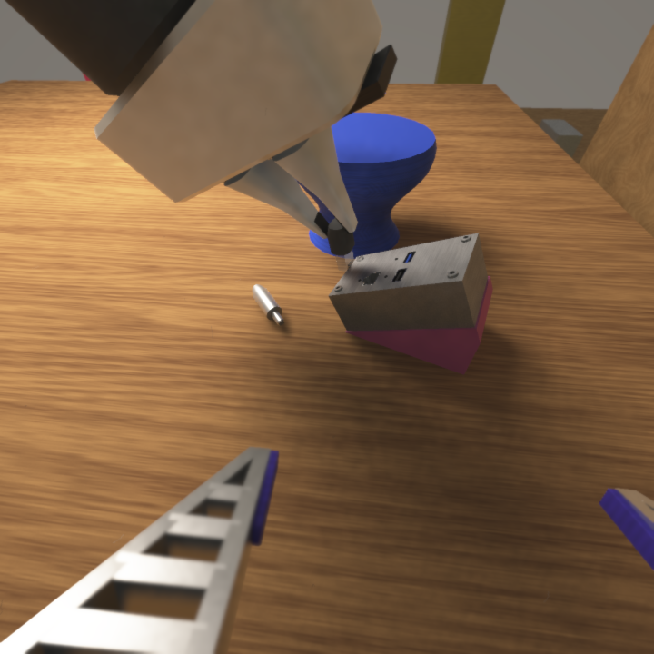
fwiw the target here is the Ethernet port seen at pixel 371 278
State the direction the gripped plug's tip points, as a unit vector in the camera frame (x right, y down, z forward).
[0.20, 0.62, 0.76]
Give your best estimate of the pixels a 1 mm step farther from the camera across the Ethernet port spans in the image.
0.7
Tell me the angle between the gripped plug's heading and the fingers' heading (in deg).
24
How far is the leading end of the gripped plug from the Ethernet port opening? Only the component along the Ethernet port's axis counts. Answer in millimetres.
3.7 mm
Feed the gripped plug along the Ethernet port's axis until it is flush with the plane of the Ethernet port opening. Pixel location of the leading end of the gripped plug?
(348, 270)
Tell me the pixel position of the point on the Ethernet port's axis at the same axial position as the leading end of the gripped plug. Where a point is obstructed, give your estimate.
(369, 273)
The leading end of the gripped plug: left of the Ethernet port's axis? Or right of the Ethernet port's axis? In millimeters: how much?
11.2 mm left
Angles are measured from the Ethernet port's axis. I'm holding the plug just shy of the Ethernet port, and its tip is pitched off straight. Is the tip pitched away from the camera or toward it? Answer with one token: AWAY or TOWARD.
AWAY
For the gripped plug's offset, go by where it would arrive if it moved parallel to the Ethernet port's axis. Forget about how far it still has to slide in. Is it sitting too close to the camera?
No
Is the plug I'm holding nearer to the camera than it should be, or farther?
It's farther than it should be.
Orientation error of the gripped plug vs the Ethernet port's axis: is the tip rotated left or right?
Left
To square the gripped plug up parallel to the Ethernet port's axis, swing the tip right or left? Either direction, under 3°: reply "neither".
Right
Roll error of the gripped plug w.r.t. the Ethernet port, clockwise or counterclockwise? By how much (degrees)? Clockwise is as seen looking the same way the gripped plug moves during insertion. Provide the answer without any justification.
2° clockwise
